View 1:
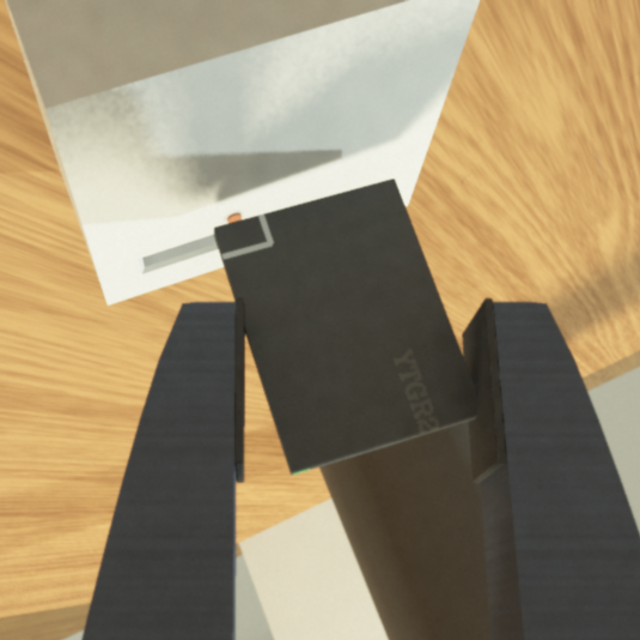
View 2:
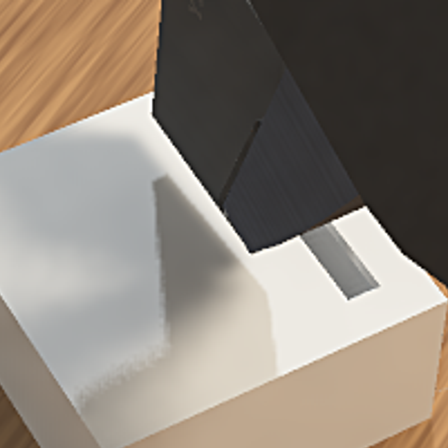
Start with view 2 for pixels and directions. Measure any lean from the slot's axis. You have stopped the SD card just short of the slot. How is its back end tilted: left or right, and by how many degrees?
Right, 6°
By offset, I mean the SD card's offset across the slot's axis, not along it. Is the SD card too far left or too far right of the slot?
left
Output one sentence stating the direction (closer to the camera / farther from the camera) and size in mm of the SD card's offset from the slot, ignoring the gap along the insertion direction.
The SD card is 2 mm farther from the camera.
